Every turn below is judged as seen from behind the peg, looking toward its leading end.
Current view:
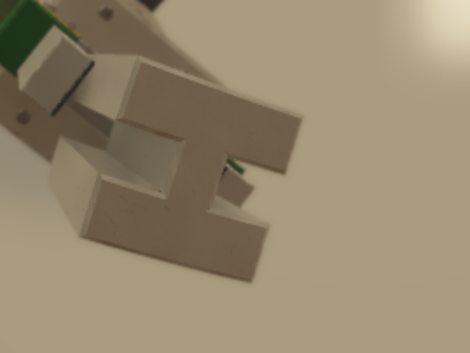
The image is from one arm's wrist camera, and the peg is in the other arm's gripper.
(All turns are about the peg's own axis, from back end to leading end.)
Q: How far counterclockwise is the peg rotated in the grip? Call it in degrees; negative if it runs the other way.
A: -18.5
